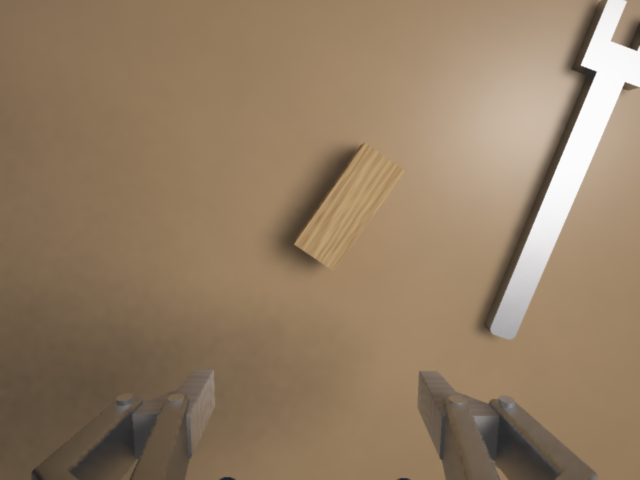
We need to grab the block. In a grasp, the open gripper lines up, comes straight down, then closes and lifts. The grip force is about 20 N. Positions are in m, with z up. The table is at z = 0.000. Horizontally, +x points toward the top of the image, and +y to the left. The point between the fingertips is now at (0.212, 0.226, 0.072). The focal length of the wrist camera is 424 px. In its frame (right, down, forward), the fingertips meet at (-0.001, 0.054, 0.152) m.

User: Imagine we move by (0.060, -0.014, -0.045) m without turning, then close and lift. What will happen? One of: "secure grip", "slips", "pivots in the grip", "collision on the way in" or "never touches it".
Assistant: never touches it

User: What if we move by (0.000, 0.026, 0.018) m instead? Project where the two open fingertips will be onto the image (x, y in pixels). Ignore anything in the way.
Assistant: (119, 417) and (350, 418)

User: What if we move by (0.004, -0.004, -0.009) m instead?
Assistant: (229, 366) and (422, 367)

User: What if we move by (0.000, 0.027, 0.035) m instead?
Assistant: (84, 452) and (349, 453)
